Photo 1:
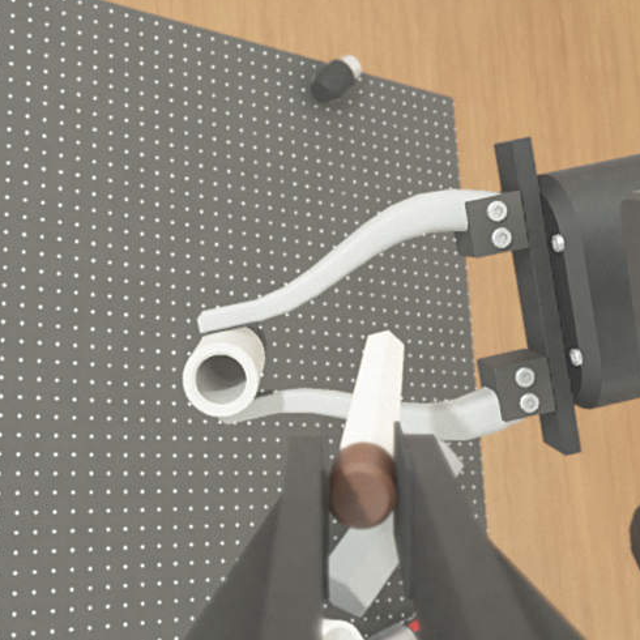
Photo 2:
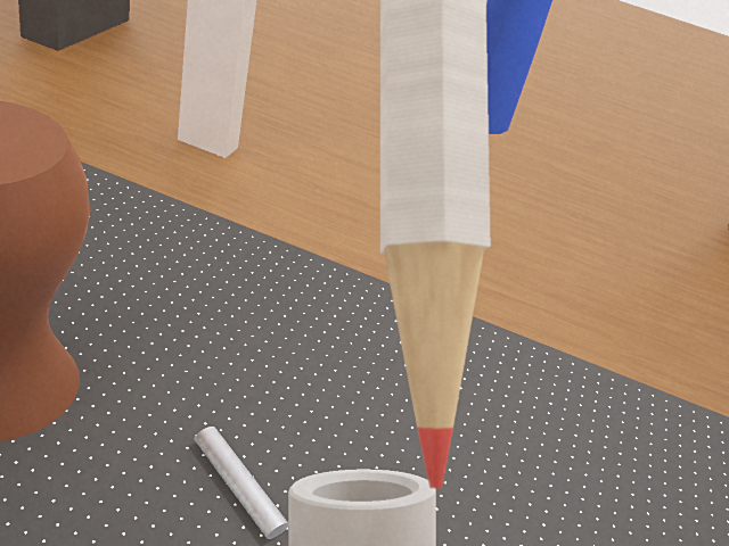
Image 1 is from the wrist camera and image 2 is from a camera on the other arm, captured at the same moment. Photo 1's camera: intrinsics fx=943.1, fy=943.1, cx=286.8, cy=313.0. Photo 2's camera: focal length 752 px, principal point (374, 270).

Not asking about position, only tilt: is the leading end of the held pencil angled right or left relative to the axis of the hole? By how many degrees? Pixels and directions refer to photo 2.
0 degrees

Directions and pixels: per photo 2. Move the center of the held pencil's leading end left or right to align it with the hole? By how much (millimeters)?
Left, 7.6 mm

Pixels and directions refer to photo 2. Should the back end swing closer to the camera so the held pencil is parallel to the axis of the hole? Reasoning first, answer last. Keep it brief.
If it were straight, the held pencil would be seen about 76° from end-on
It's seen about 81° from end-on
Its back end leans 81 - 76 = 5° farther from the camera, so its leading end points closer to the camera
Answer: Yes

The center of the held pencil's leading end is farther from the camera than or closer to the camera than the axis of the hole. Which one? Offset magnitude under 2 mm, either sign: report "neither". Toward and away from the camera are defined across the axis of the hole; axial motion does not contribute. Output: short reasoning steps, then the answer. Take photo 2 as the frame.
Photo 2: leading end at (435, 487), hole at (362, 485)
Photo 1: leading end at (386, 334), hole at (220, 380)
Let g be the gap along the axis, d the offset away from photo 2's camera, and s the offset to the right in photo 2
s ≈ 7.6 mm
In photo 2 it looks -0.2 mm out along the axis: 0.97 g + 0.25 d - 0.01 s = -0.2
In photo 1 it looks 34.4 mm across the axis (right is positive): -0.83 d - 0.56 s = 34.4
Solving: g = 11.9 mm, d = -46.6 mm
Answer: Closer
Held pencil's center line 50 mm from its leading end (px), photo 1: (378, 380)
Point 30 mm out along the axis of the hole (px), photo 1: (207, 408)
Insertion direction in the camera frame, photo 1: [0.03, -0.16, 0.99]
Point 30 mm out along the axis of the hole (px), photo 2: (362, 277)
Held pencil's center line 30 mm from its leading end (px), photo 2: (432, 134)
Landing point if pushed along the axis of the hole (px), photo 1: (383, 326)

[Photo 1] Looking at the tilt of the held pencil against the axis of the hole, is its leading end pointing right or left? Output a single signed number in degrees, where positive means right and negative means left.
+6

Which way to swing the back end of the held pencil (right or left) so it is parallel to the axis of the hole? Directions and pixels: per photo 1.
Right

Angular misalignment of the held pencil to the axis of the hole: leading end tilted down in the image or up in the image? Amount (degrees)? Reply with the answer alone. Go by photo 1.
Up, 1 degree
